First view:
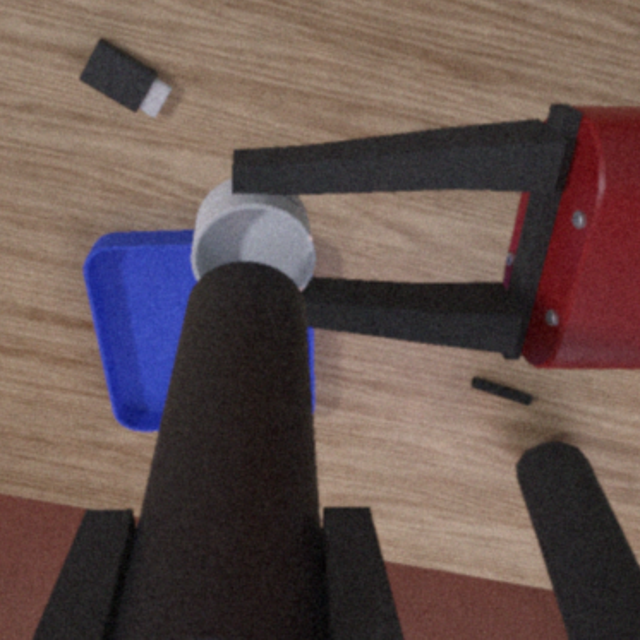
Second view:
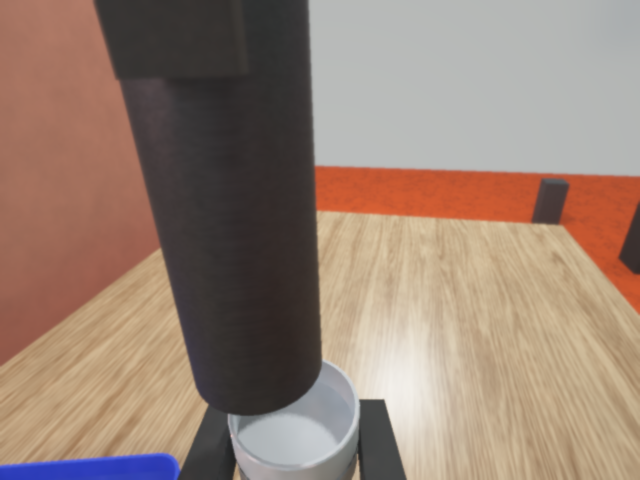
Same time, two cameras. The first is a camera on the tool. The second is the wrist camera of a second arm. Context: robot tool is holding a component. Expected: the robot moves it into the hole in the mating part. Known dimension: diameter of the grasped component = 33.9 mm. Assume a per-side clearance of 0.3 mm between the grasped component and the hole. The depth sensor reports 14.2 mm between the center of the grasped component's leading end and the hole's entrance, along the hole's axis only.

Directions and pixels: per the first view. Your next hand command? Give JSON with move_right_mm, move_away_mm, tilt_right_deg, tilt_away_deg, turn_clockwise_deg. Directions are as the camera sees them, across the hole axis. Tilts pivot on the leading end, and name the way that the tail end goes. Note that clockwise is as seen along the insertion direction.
{"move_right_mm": 2.3, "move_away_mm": -8.7, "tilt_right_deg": 3, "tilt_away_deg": -1, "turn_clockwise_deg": 0}
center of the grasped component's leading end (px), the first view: (246, 312)
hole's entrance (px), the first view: (253, 260)
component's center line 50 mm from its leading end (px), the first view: (236, 447)
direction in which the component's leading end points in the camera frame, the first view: [0.00, -0.46, 0.89]
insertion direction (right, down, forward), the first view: [-0.05, -0.46, 0.89]
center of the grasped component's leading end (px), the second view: (259, 361)
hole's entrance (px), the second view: (294, 402)
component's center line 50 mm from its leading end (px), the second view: (234, 182)
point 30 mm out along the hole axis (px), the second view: (287, 321)
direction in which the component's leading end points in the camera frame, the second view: [0.03, 0.89, 0.45]
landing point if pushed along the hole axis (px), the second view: (264, 396)
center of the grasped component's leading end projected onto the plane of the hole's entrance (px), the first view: (246, 285)
